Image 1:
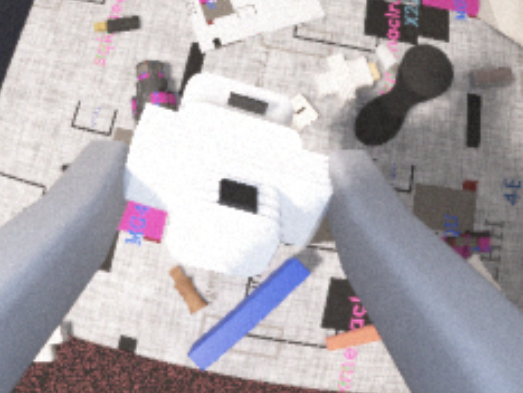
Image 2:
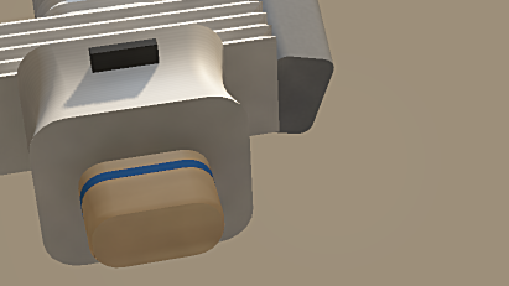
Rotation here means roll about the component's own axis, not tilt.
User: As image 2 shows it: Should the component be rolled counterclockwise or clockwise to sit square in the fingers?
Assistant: Clockwise
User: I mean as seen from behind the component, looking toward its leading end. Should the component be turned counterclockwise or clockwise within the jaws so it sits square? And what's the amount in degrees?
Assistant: 16° counterclockwise
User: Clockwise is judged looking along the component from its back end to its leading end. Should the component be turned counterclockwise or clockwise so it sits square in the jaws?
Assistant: Counterclockwise
